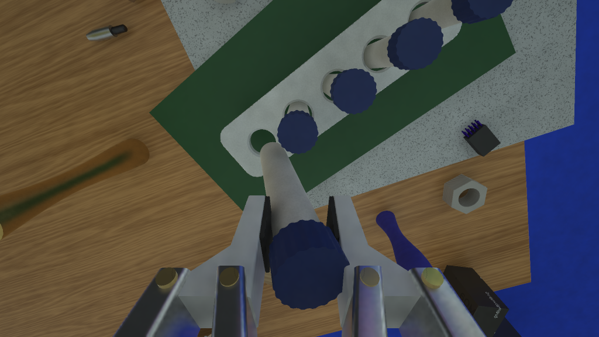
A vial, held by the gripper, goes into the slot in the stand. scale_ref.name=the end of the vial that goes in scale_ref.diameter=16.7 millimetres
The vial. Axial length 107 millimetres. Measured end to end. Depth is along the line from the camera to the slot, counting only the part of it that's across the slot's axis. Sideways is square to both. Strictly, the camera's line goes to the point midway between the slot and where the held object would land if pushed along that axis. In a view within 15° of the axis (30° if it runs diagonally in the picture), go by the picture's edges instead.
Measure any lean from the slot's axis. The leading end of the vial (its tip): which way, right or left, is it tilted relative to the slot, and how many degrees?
Left, 11°
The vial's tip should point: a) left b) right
b
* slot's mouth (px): (262, 143)
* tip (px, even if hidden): (272, 153)
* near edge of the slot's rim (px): (267, 131)
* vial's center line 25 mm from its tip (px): (276, 167)
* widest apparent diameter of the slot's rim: 27 px
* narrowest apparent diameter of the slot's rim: 26 px
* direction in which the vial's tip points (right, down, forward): [-0.20, -0.36, 0.91]
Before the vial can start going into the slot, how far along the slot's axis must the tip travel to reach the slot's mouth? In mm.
Can't tell exactly from this far: probably 12 to 32 mm. A closer look would settle it.
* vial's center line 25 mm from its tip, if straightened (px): (268, 167)
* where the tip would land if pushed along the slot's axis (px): (276, 143)
